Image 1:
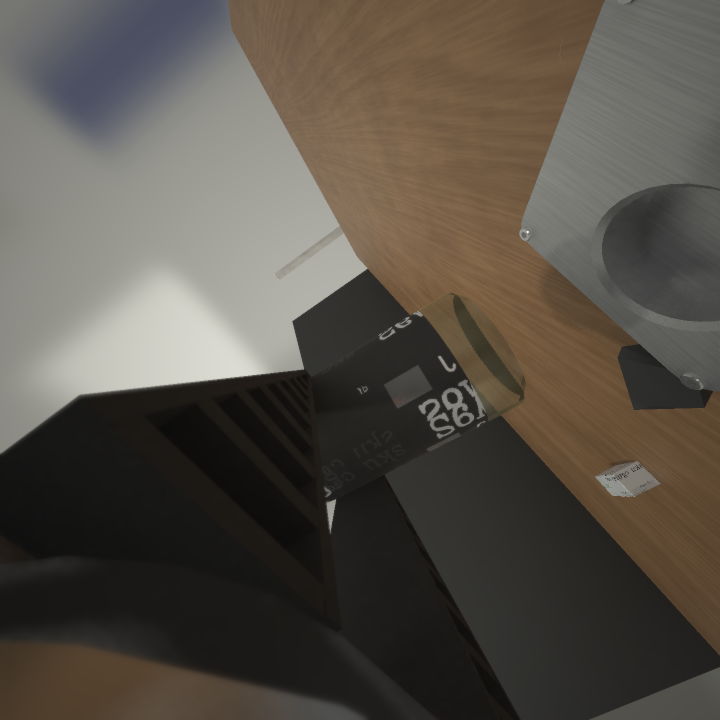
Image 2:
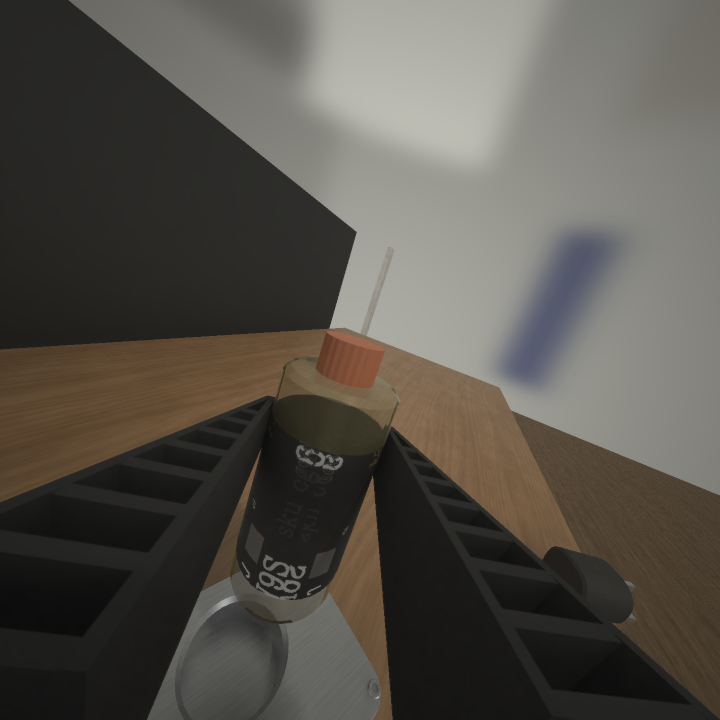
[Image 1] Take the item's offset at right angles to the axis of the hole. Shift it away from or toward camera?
Away
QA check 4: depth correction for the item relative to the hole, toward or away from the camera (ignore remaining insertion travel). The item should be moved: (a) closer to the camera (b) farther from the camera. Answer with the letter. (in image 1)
b
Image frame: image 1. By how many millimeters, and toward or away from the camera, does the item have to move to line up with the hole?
4 mm away from the camera.
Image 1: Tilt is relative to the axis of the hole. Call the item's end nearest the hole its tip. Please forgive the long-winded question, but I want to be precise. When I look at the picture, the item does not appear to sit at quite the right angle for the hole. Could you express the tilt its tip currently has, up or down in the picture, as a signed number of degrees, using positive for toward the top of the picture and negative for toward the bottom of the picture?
-2°
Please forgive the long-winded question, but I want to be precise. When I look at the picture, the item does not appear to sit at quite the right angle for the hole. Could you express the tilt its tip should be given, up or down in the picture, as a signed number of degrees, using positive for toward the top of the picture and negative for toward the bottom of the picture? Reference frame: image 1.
+2°
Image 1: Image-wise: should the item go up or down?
Down
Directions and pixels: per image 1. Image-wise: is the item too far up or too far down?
Too far up
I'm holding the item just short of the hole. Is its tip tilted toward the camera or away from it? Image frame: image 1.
Toward the camera.
